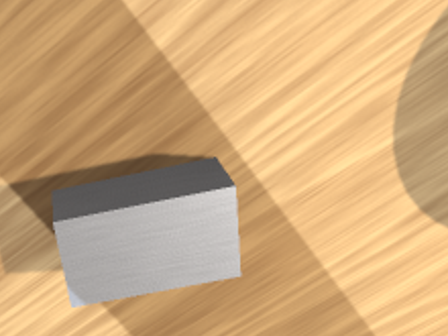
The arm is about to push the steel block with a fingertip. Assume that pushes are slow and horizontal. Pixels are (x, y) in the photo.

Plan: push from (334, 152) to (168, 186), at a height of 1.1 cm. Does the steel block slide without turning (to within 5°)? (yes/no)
no
